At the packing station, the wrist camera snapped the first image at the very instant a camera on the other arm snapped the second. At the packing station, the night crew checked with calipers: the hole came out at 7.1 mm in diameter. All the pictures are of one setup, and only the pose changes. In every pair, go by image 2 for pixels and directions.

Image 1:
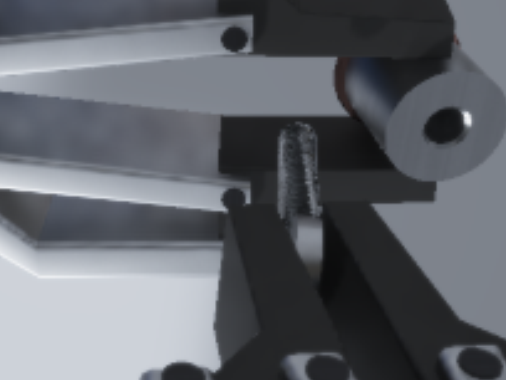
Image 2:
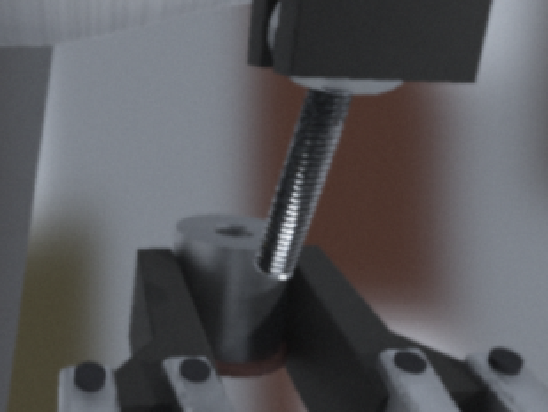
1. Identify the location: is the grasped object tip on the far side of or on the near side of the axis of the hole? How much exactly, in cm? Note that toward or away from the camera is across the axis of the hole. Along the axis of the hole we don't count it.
Near side, 2.63 cm

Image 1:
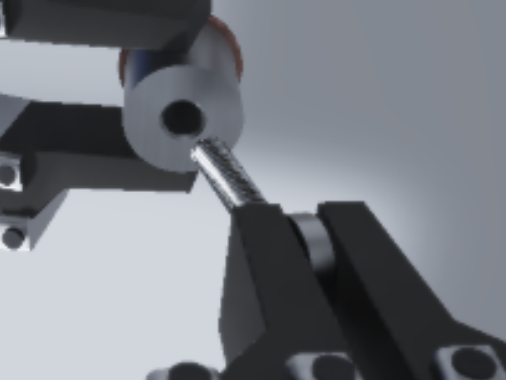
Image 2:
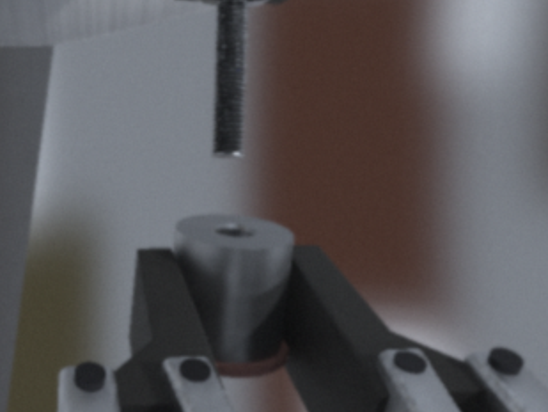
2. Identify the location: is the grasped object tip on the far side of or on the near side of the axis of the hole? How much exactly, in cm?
Far side, 0.32 cm

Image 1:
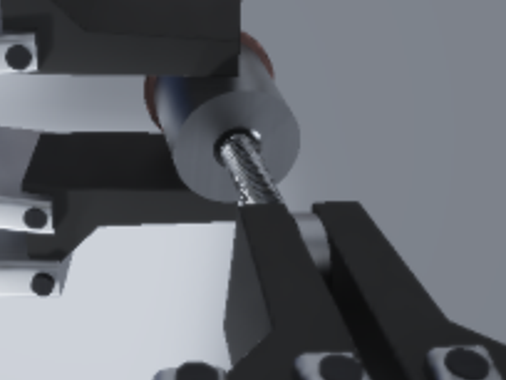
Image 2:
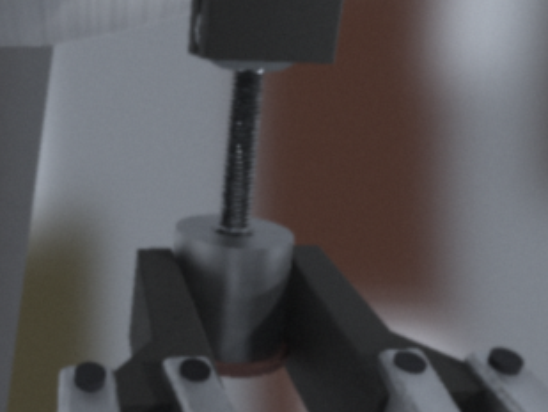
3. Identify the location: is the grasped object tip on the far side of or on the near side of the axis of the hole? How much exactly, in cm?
0.00 cm
